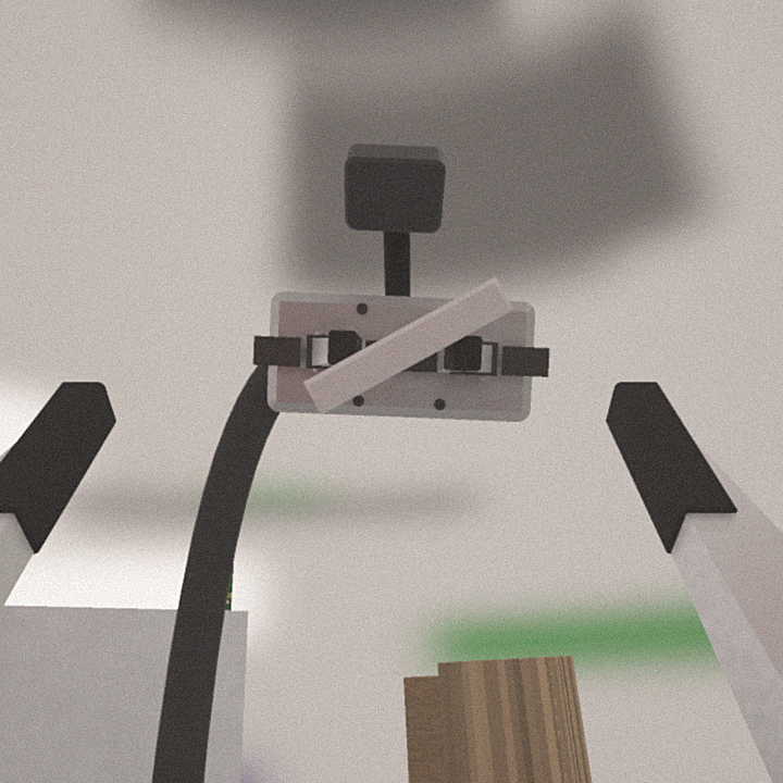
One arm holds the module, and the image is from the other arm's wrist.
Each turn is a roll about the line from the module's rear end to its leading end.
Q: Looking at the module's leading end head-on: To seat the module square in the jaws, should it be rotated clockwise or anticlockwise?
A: clockwise

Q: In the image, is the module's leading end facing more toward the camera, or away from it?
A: toward
